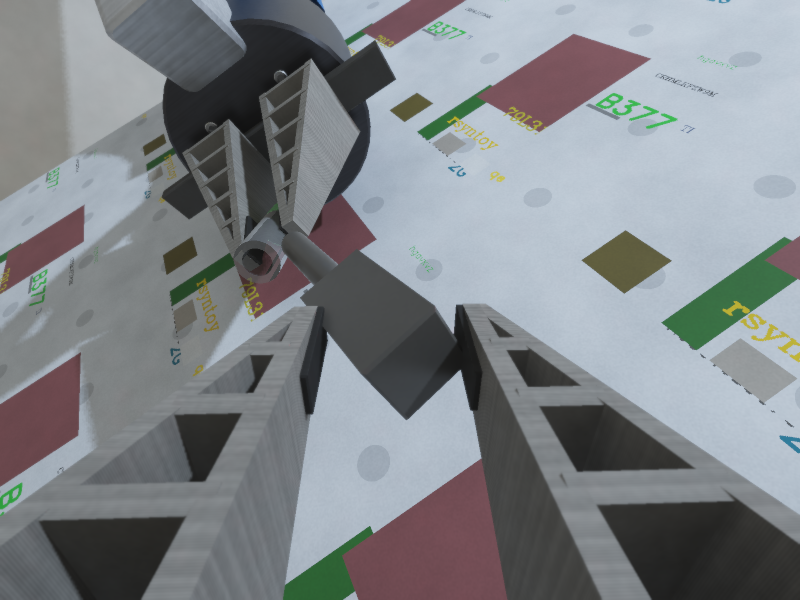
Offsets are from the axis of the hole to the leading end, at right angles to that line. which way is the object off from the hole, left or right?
right

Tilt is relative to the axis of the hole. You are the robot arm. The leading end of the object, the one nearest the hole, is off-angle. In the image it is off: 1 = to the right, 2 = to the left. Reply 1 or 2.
2

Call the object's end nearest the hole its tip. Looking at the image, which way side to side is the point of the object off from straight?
Left

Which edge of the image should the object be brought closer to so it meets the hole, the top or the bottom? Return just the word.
bottom

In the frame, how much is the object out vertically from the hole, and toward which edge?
5.5 mm, toward the top edge
